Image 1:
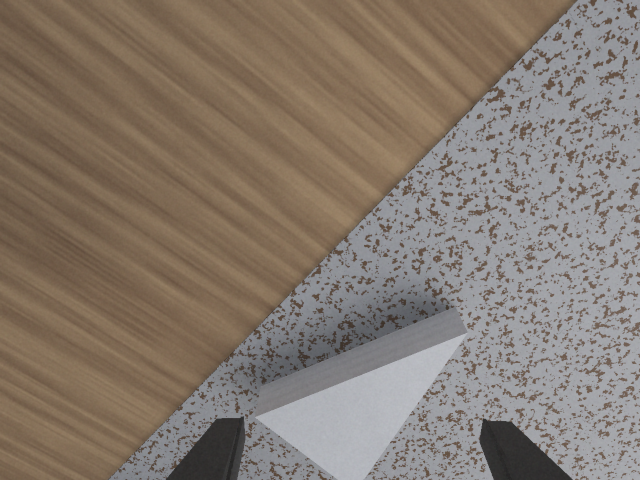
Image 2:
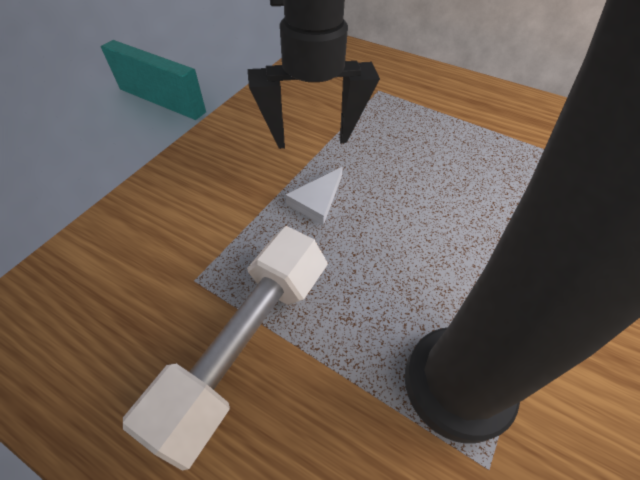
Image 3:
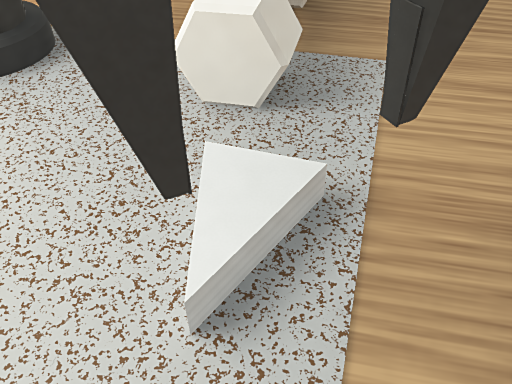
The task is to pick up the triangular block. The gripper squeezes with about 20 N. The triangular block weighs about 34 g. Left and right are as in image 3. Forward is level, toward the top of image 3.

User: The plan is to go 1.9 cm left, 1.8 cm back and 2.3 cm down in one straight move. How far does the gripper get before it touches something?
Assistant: All the way
